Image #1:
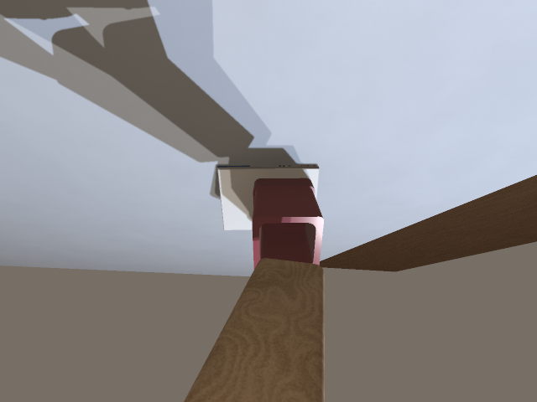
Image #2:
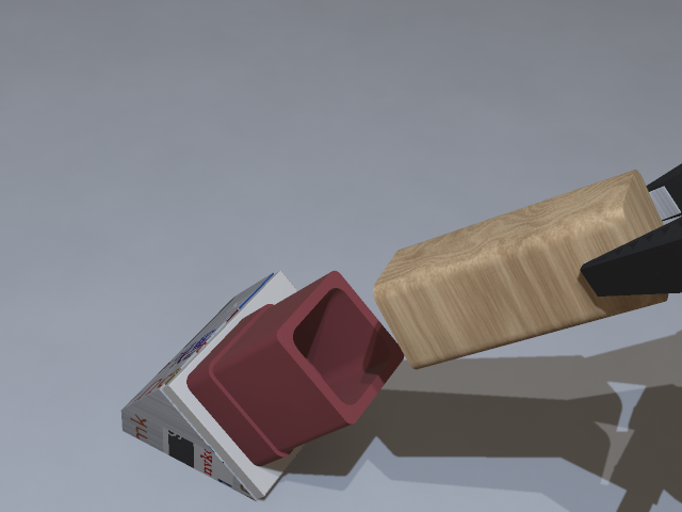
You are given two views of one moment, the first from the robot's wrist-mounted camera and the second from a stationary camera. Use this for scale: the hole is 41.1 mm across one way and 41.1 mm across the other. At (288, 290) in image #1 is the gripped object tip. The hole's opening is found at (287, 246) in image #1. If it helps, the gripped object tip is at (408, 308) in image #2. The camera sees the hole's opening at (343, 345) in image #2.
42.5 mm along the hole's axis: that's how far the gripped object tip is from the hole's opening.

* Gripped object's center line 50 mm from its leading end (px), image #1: (272, 359)
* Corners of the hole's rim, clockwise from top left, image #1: (258, 223), (316, 222), (312, 267), (260, 267)
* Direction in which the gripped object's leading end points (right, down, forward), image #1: [0.21, -0.23, 0.95]
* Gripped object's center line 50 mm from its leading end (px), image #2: (519, 274)
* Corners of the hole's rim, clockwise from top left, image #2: (336, 282), (394, 353), (349, 411), (287, 337)
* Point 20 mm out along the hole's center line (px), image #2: (372, 330)
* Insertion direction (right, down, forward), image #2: [-0.61, 0.36, 0.71]
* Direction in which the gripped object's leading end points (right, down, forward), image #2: [-0.82, 0.28, 0.50]
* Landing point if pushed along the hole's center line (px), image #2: (343, 340)
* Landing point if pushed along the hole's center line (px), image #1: (284, 247)
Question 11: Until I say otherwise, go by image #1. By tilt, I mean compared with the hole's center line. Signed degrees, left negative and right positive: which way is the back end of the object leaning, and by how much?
-10.4°
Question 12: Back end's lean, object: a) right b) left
b
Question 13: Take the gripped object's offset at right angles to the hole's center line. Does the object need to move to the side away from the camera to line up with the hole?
No
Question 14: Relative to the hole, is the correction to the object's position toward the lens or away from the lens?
Toward the lens
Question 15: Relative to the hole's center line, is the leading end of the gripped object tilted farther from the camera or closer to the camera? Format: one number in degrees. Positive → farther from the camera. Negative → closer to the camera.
14.1
